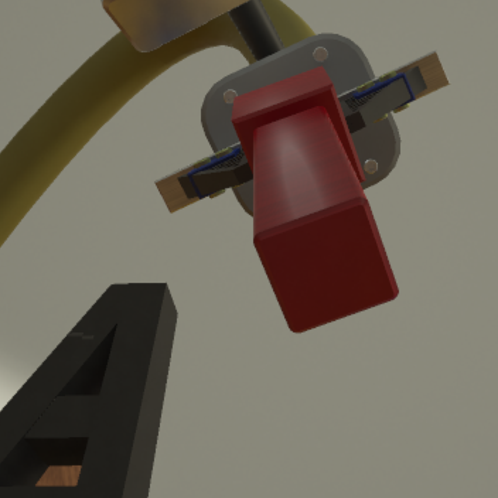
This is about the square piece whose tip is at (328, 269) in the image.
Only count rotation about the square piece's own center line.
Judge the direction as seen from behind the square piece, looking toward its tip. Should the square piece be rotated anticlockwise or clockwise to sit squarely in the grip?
clockwise
